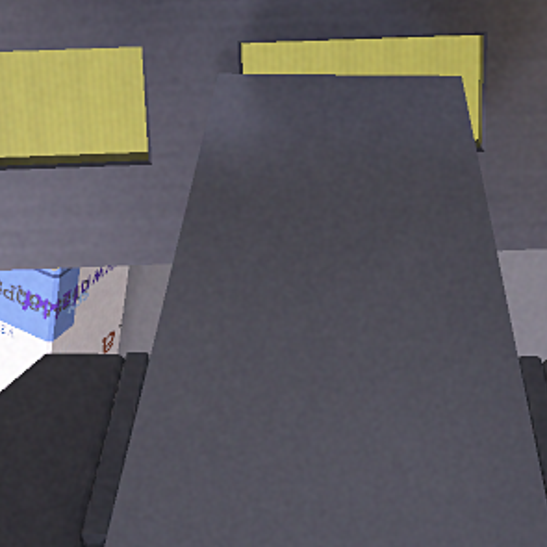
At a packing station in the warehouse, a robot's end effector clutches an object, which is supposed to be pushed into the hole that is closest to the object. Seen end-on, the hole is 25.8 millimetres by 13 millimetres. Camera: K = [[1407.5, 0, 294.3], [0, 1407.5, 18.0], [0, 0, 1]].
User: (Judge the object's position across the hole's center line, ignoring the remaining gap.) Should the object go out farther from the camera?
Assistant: No

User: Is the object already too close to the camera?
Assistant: No

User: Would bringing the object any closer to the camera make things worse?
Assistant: No

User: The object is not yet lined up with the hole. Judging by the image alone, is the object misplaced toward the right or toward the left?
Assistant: Toward the left

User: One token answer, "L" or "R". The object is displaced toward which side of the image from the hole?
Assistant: L

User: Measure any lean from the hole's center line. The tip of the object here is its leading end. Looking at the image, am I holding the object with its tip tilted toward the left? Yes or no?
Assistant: No
